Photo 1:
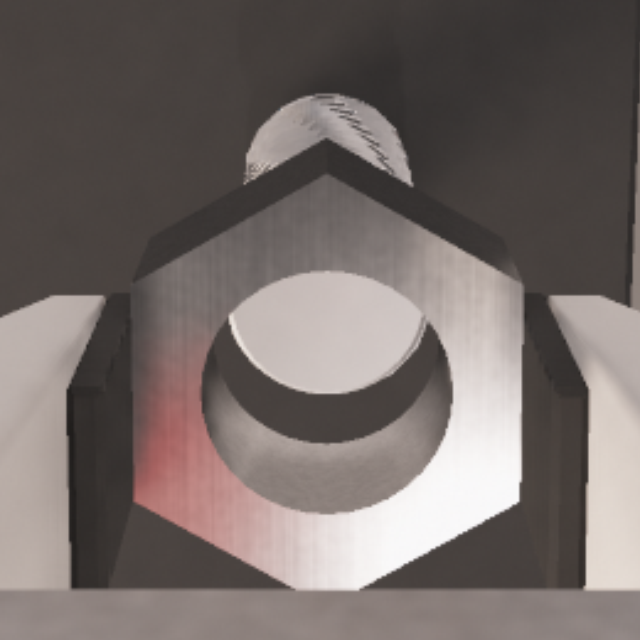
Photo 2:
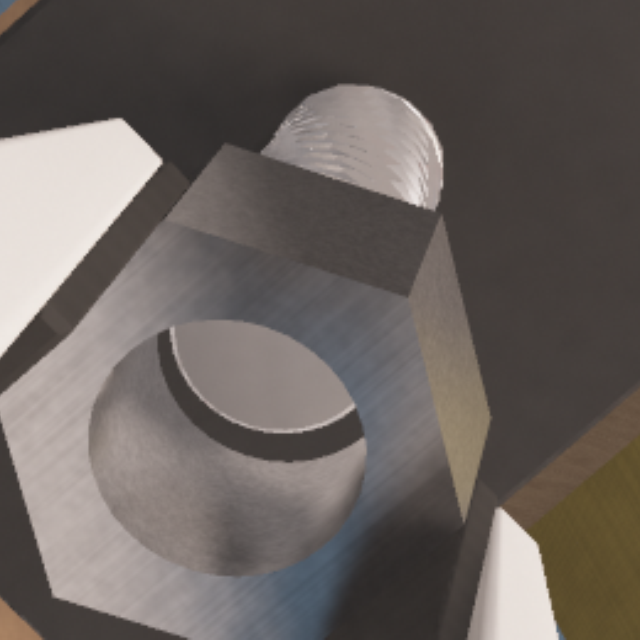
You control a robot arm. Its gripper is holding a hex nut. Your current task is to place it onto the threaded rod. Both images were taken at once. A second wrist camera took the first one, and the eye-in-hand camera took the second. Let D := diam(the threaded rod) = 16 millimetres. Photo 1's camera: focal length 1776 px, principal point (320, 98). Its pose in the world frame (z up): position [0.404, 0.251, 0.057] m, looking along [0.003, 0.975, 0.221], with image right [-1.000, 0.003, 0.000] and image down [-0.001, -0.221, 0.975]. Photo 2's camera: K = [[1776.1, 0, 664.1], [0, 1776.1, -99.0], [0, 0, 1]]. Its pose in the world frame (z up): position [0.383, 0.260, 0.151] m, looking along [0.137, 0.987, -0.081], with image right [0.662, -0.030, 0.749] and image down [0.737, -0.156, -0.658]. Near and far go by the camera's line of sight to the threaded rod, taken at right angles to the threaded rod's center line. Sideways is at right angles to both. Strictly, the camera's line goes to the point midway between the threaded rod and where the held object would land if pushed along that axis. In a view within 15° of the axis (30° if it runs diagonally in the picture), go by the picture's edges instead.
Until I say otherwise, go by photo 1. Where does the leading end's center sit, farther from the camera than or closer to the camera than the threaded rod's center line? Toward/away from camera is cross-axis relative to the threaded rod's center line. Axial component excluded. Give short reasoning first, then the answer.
Photo 1: leading end at (326, 335), threaded rod at (327, 301)
Photo 2: leading end at (280, 348), threaded rod at (280, 332)
Let g be the gap along the axis, d the offset away from photo 1's camera, and s the offset to the right in photo 1
s ≈ -0.1 mm
In photo 1 it looks 2.5 mm out along the axis: 0.33 g + 0.94 d = 2.5
In photo 2 it looks 0.9 mm out along the axis: 0.42 g - 0.84 d - 0.36 s = 0.9
Solving: g = 4.3 mm, d = 1.1 mm
Answer: Farther
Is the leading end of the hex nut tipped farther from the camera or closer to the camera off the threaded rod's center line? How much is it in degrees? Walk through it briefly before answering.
If it were straight, the hex nut would be seen about 20° from end-on
It's seen about 16° from end-on
Its tail end leans 20 - 16 = 4° closer to the camera, so its leading end points farther from the camera
Answer: Farther, 4 deg
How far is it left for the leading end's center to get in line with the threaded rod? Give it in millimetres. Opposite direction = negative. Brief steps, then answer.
Leading end at (326, 335), threaded rod at (327, 301)
Gap along the axis ≈ 4.4 mm
Pushed straight on, it lands at (326, 315)
Its miss has a component of 1.2 px left
Scale that way ≈ 13.2 px/mm
Offset = 1.2 / 13.2 = 0.1 mm
Answer: -0.1
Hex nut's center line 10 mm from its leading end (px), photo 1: (326, 377)
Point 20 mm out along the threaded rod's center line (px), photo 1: (327, 404)
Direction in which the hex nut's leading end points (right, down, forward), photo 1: [0.00, -0.15, 0.99]
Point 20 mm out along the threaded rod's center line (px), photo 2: (217, 467)
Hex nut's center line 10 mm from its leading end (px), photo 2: (242, 420)
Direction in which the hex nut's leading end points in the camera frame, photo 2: [0.02, -0.20, 0.98]
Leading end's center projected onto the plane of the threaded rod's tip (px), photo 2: (292, 322)
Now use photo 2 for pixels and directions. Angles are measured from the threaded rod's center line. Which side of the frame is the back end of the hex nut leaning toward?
Left
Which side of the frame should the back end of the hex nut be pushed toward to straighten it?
Right
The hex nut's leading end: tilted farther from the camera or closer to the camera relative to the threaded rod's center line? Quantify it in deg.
Closer, 4 deg
